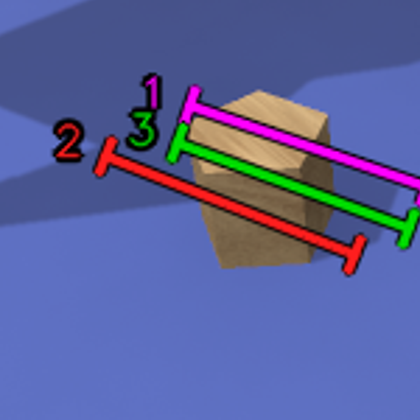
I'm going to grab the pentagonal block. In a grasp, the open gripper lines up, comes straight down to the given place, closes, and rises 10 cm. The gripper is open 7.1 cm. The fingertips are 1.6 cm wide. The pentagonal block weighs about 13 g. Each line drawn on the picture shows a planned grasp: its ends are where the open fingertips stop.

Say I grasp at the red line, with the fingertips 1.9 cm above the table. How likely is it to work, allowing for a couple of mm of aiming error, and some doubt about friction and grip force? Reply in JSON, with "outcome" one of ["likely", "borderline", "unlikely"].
{"outcome": "unlikely"}
